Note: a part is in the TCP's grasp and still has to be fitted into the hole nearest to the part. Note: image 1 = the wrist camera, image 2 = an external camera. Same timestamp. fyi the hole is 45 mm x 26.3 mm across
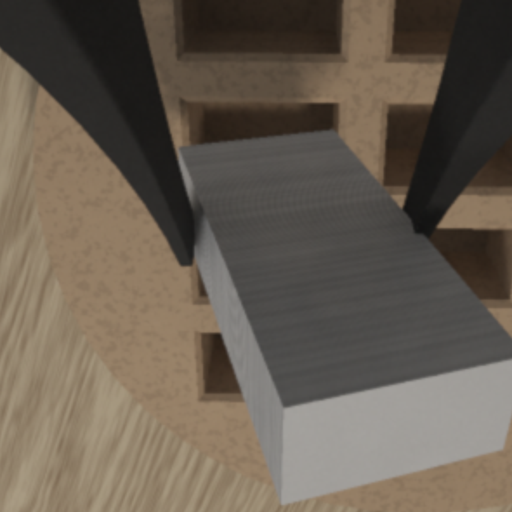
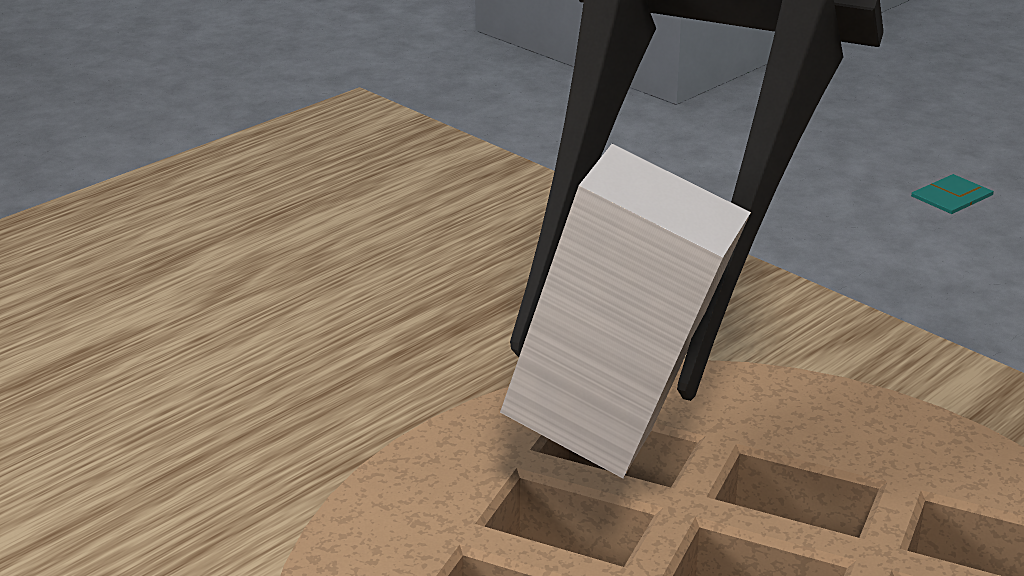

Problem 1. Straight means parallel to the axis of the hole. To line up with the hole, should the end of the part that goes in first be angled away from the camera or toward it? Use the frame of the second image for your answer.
toward

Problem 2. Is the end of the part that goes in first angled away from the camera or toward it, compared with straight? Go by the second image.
away

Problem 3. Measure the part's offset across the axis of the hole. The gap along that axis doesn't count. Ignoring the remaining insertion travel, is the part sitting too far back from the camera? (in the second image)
Yes.

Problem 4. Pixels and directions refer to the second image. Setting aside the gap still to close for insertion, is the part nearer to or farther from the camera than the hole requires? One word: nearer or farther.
farther

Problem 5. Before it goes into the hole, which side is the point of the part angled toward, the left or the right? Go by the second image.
It's angled toward the left.

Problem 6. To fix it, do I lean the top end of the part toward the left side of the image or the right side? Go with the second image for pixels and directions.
Left side

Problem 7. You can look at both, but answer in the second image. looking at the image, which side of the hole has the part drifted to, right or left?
right

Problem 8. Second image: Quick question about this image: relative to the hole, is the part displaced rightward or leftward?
It's displaced rightward.

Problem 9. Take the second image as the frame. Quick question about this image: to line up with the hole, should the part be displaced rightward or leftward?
It should be displaced leftward.
